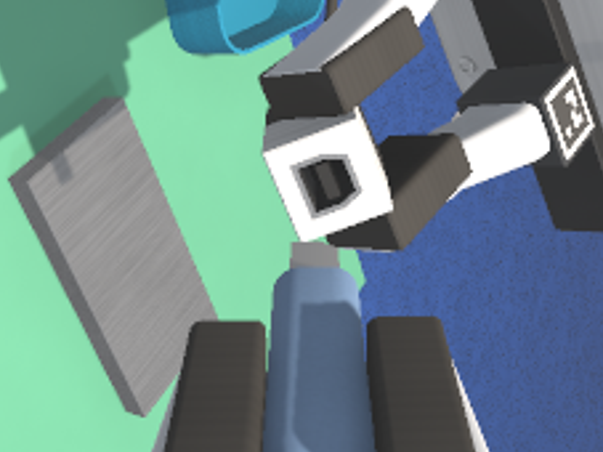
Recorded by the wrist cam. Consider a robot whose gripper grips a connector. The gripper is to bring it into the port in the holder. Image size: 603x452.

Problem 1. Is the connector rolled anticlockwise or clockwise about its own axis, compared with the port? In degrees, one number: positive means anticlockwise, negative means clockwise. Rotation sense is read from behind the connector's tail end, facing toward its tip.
-20
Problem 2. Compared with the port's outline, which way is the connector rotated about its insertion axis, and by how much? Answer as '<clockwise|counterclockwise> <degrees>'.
clockwise 20
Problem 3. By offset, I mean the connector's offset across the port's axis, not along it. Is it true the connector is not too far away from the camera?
No
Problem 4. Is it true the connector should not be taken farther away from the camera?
Yes
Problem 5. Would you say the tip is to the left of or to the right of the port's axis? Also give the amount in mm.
2.6 mm left
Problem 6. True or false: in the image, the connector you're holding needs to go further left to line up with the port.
False
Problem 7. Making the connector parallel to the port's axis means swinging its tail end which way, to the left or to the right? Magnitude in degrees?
0 degrees
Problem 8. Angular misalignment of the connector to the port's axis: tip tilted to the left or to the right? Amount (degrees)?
0 degrees
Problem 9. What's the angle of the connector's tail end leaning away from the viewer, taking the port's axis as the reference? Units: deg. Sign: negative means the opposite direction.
0
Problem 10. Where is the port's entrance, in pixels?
[328, 183]
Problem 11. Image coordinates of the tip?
[314, 264]
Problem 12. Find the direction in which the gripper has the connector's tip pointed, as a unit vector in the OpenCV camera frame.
[-0.01, -0.21, 0.98]
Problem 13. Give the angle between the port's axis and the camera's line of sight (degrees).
24
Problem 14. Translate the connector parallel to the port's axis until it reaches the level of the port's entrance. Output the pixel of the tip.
[314, 228]
